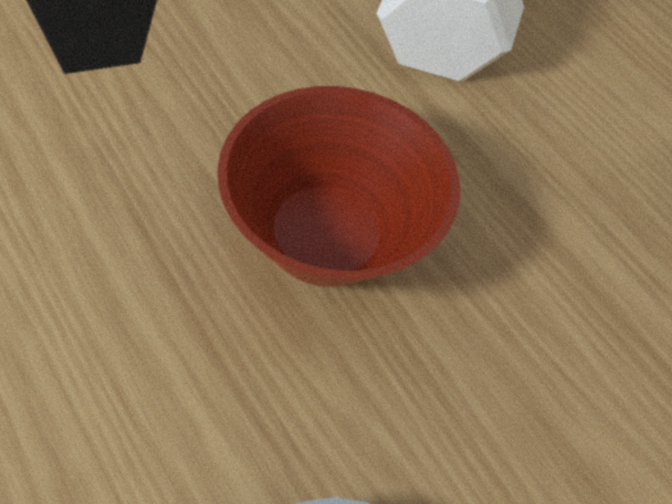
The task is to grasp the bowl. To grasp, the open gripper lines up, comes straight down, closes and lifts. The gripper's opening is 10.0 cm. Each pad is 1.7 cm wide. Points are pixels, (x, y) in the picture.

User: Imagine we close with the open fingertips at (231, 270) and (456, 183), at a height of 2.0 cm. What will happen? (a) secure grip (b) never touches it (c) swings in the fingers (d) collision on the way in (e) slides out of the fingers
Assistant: a
